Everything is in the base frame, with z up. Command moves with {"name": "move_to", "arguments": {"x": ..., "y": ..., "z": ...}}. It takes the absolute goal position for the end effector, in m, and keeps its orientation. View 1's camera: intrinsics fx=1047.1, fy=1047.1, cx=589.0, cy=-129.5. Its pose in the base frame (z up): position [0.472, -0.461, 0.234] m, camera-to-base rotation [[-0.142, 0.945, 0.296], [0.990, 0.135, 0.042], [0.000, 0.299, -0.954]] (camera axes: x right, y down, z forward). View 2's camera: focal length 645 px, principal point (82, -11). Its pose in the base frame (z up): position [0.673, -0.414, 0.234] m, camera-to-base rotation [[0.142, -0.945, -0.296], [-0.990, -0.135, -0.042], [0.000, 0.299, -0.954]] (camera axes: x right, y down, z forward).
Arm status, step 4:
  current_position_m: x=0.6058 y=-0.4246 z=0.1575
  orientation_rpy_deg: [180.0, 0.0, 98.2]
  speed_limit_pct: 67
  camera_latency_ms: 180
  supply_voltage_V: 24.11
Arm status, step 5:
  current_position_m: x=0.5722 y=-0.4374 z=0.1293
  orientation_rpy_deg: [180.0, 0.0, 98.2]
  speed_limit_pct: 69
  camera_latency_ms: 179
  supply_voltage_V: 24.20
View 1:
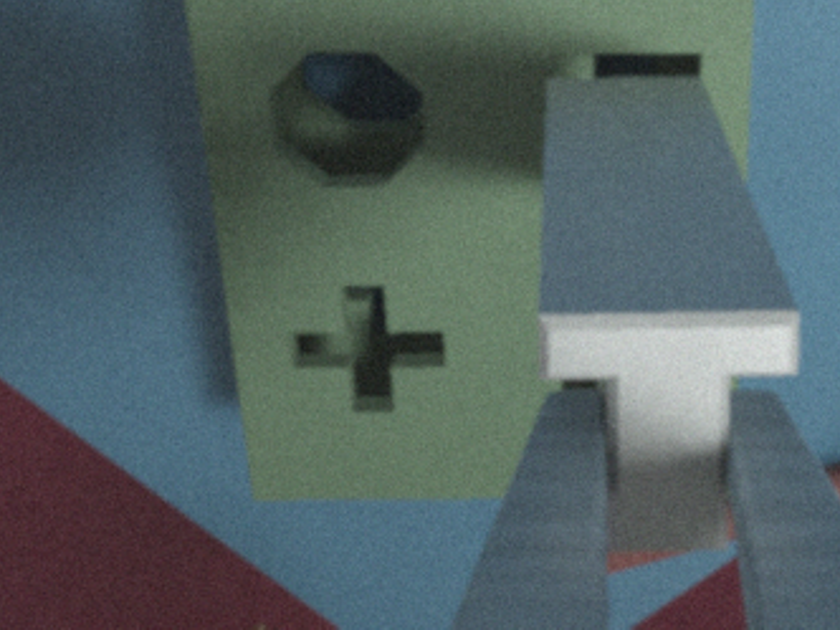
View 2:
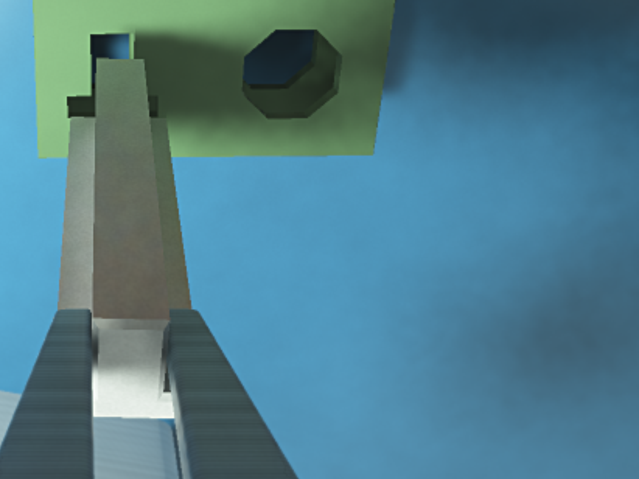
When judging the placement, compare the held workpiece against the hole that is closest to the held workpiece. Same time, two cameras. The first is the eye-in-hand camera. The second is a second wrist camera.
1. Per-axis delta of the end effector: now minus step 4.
x=-0.0336 y=-0.0128 z=-0.0282
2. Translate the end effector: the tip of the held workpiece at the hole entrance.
{"name": "move_to", "arguments": {"x": 0.5729, "y": -0.4360, "z": 0.1164}}
